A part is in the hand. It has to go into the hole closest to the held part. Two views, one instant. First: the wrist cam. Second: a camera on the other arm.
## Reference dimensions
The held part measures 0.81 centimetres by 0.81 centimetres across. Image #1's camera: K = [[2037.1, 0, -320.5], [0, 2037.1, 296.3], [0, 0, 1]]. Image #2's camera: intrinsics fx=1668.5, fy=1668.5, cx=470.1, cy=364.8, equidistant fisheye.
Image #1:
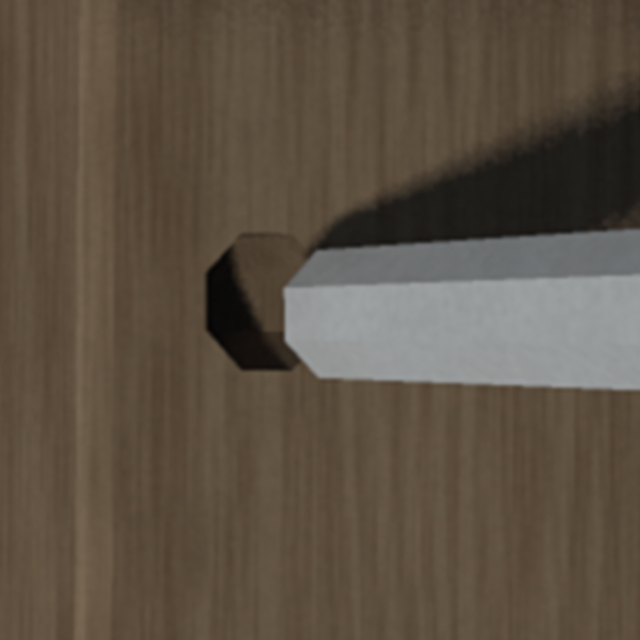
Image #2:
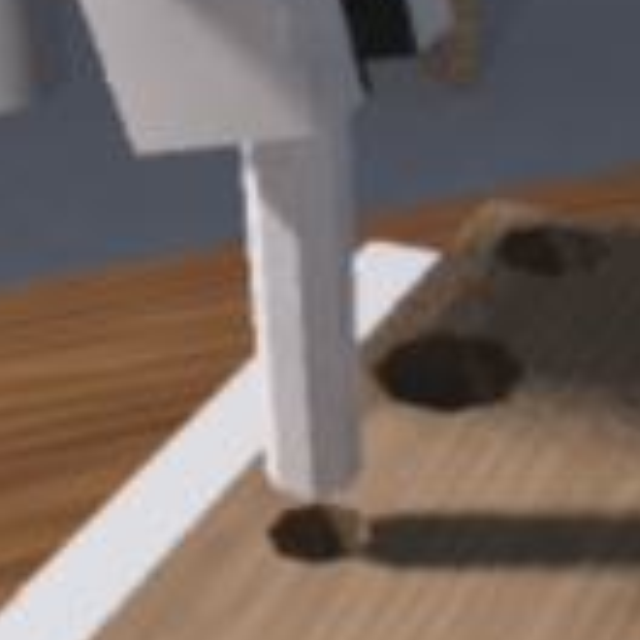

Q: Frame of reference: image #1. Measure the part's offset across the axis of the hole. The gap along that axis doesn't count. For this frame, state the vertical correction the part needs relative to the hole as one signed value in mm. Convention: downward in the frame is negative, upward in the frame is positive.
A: +0.9 mm
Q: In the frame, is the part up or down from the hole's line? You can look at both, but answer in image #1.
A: It's down from the line in the frame.
